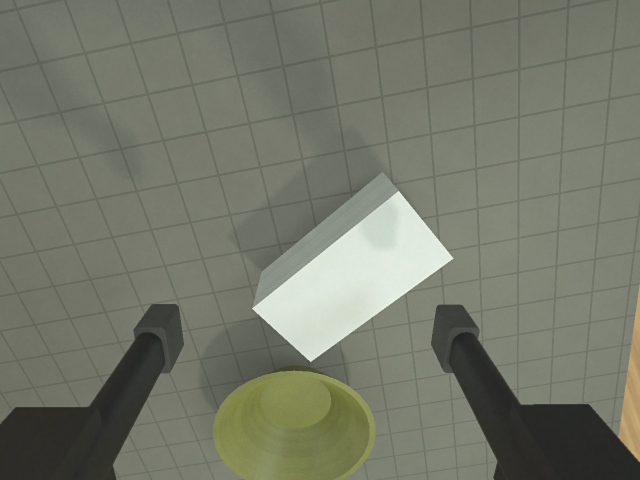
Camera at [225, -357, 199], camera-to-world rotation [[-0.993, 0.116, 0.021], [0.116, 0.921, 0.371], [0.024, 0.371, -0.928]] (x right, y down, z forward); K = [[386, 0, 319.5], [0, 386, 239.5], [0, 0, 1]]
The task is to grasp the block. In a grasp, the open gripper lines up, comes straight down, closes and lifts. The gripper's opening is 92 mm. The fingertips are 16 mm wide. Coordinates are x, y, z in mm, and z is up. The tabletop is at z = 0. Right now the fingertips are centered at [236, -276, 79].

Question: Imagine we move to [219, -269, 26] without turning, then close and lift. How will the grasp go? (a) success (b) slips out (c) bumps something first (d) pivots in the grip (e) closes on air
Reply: a
